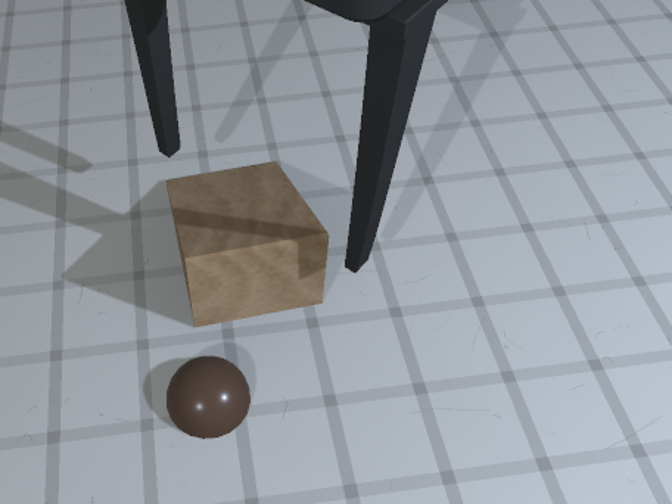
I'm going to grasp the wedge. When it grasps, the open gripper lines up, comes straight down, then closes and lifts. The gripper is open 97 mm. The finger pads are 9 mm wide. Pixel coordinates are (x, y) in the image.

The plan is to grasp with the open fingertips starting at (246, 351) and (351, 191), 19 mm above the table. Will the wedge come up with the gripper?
No
